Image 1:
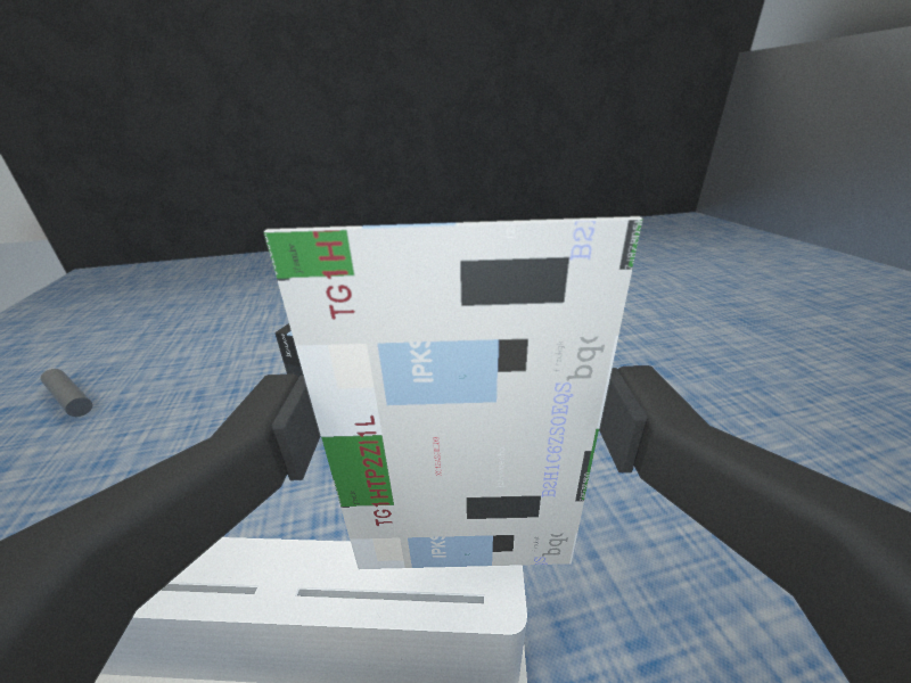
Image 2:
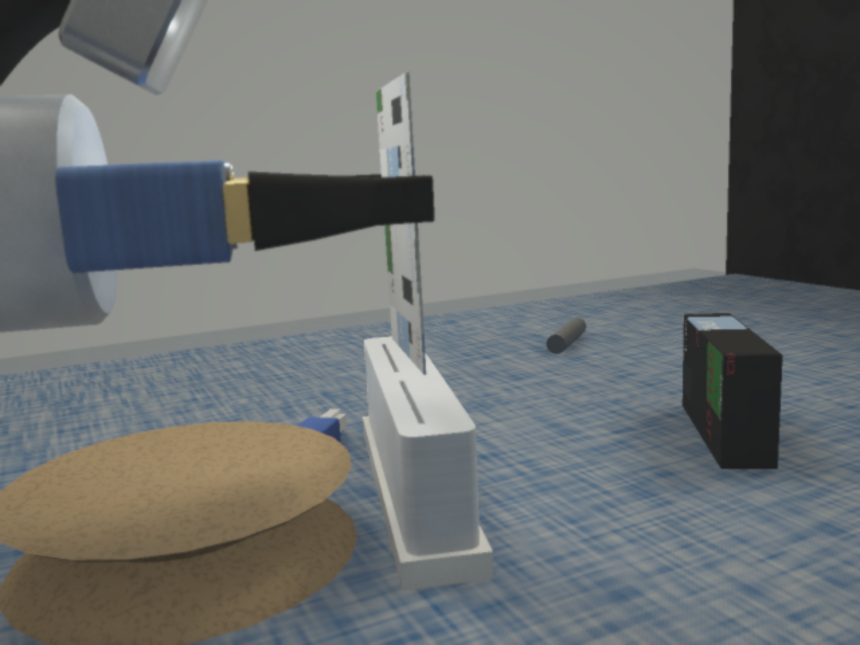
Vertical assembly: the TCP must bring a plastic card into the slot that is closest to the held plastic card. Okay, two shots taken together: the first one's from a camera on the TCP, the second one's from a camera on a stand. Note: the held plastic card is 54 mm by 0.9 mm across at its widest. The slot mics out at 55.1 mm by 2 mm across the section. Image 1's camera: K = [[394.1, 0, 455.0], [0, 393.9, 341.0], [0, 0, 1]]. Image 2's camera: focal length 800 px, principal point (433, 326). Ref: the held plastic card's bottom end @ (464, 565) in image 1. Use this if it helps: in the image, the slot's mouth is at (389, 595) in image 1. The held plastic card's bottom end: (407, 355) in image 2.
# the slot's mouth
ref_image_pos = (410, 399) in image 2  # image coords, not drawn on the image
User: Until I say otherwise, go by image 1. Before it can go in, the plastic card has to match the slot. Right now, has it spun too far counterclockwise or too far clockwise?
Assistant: counterclockwise
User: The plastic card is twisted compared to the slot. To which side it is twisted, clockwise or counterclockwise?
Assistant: Counterclockwise
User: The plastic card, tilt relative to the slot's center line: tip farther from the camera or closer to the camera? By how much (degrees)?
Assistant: Farther, 0.3 degrees
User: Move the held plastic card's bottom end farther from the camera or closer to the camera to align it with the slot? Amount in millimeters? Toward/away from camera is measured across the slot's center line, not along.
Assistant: Farther, 8 mm
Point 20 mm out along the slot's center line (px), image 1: (381, 555)
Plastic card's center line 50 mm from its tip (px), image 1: (459, 415)
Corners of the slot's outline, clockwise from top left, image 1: (300, 588), (482, 595), (482, 602), (297, 595)
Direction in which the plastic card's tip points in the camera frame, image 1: [0.03, 0.86, 0.51]
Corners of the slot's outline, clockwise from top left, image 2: (398, 380), (403, 380), (425, 422), (419, 423)
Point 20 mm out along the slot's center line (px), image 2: (407, 345)
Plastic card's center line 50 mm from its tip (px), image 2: (398, 201)
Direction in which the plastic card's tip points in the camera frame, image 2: [0.05, 0.98, 0.20]
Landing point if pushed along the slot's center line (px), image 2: (411, 419)
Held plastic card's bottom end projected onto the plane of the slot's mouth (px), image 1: (465, 609)
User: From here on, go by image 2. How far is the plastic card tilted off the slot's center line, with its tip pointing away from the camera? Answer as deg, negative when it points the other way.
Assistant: -0.3
